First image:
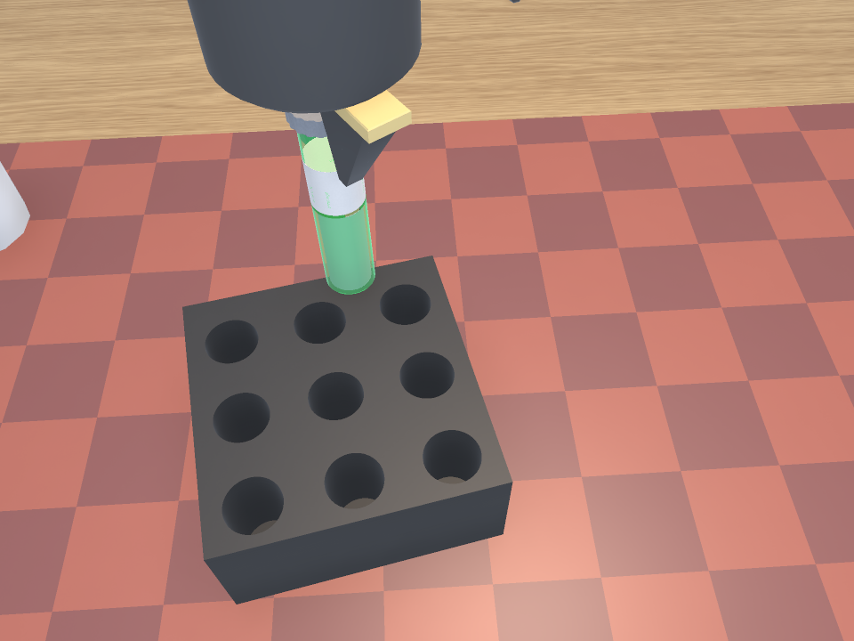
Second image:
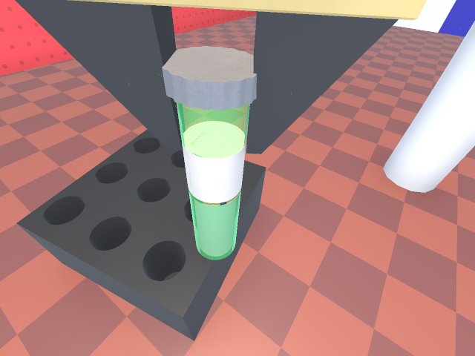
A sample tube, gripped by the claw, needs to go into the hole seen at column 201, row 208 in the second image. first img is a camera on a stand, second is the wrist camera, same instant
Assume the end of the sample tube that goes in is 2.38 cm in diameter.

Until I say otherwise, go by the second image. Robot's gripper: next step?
Shift the sample tube 7 mm left and 28 mm to the far side. Then slide it straight in.
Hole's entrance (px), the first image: (319, 322)
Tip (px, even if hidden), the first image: (350, 276)
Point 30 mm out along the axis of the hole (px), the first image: (311, 281)
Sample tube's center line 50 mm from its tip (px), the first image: (338, 200)
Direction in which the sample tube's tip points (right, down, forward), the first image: [0.03, 0.61, 0.79]
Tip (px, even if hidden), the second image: (216, 242)
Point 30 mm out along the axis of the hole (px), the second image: (197, 178)
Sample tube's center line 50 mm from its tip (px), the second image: (215, 186)
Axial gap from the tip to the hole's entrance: 2 mm
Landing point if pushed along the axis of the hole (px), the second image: (216, 243)
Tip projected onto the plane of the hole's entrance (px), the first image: (351, 279)
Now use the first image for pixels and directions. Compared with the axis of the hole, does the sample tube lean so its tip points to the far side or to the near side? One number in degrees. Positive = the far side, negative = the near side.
-1
